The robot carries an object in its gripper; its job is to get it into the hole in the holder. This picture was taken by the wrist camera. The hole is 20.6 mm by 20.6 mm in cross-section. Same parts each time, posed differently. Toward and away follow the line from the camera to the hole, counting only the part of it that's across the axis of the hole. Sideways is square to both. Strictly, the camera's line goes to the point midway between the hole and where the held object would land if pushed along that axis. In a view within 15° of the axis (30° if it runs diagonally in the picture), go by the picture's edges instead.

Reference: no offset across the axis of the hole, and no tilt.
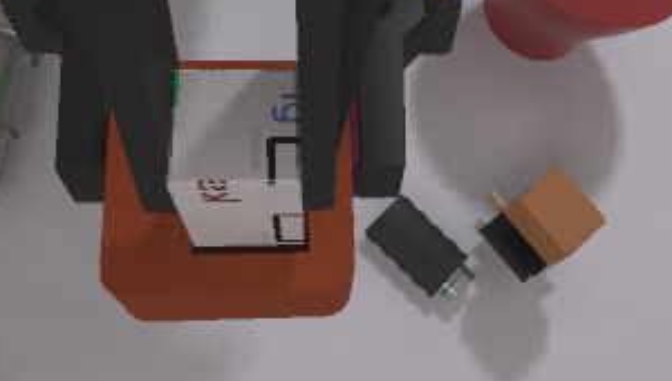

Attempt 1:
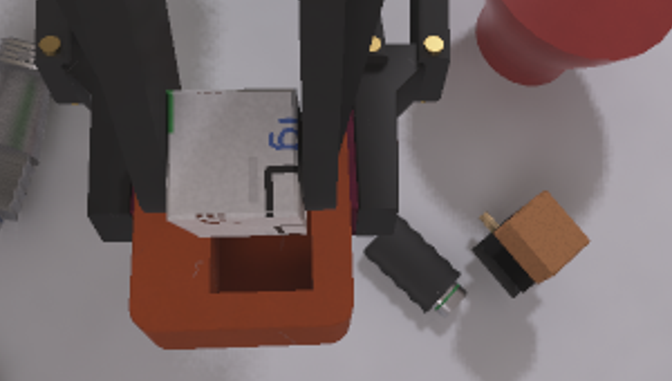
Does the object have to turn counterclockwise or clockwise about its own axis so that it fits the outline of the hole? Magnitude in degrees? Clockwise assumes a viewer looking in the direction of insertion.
0°
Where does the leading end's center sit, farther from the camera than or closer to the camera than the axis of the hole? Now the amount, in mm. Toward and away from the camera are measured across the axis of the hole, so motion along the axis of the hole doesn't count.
farther, 3.8 mm
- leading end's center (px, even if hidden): (253, 183)
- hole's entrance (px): (261, 242)

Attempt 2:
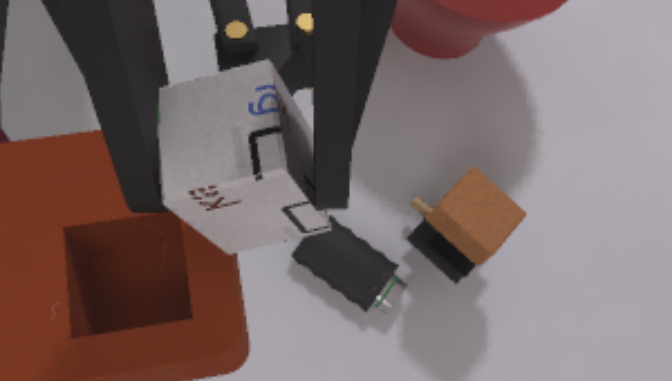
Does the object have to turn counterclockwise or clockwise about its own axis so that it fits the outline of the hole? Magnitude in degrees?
0°
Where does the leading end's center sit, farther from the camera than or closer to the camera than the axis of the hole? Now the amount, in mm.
farther, 1.5 mm
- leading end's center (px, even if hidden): (273, 194)
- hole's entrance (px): (127, 272)

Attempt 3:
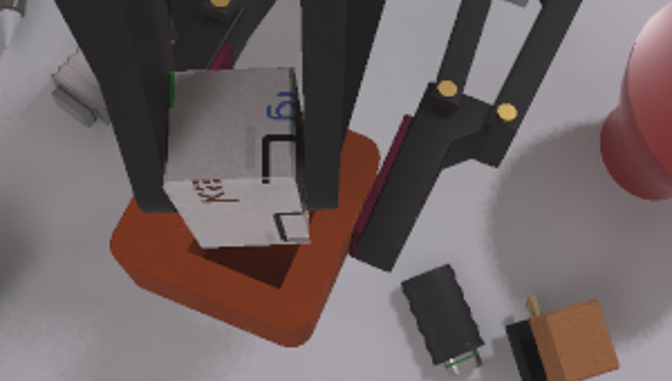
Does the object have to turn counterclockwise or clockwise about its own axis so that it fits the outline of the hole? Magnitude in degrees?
clockwise, 25°
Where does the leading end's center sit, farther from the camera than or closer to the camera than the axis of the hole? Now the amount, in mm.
closer, 2.8 mm
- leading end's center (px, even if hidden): (256, 197)
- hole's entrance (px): (254, 226)

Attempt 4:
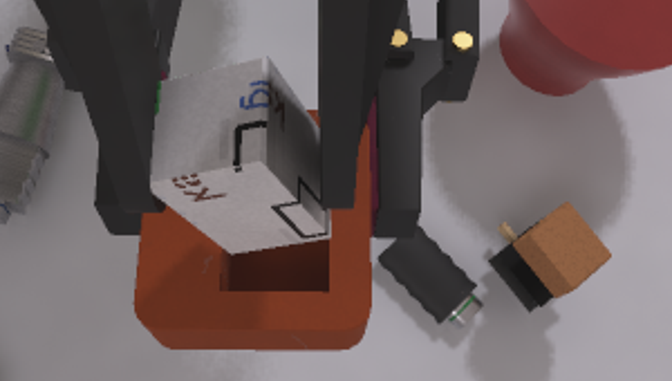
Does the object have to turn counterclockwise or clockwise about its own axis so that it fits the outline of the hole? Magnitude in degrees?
clockwise, 2°
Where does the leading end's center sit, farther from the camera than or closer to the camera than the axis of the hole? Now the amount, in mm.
farther, 2.8 mm
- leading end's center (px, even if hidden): (282, 199)
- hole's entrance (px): (275, 240)

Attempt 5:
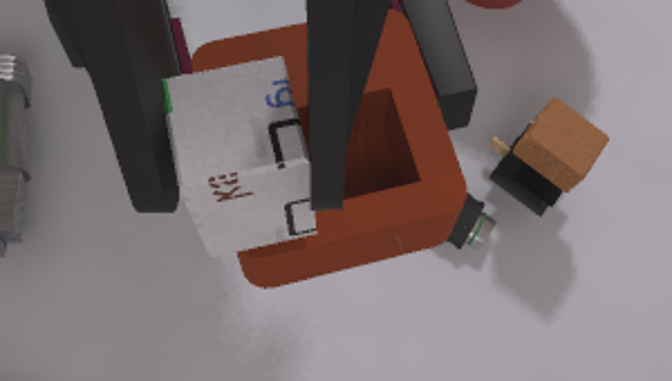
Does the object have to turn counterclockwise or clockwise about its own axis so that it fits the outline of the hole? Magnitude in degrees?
counterclockwise, 1°
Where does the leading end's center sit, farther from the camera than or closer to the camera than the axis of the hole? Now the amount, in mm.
closer, 11.2 mm
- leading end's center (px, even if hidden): (253, 199)
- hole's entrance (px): (353, 145)

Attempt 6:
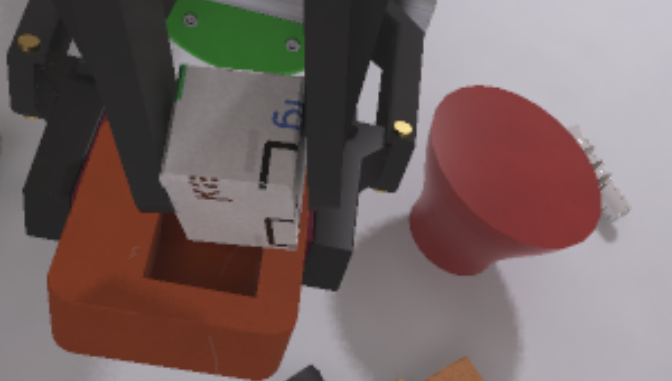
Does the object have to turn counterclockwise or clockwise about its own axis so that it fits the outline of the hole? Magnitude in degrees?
clockwise, 1°
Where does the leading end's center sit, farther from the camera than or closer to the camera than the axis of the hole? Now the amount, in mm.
farther, 1.4 mm
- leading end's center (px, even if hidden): (249, 196)
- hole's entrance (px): (209, 243)

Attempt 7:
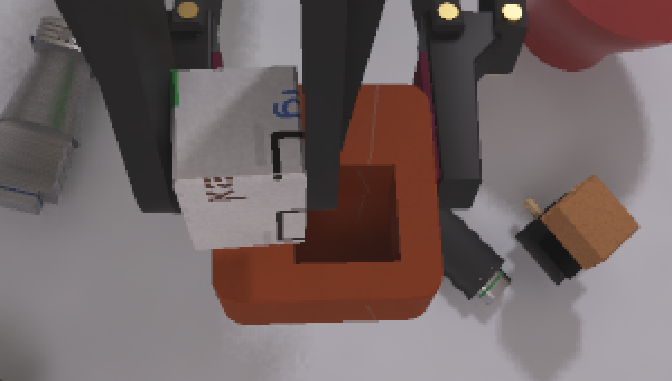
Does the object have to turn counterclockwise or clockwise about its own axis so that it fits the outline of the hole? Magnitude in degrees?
clockwise, 4°
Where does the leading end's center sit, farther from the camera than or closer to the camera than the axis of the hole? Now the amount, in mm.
closer, 0.9 mm
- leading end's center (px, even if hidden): (247, 198)
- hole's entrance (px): (345, 212)
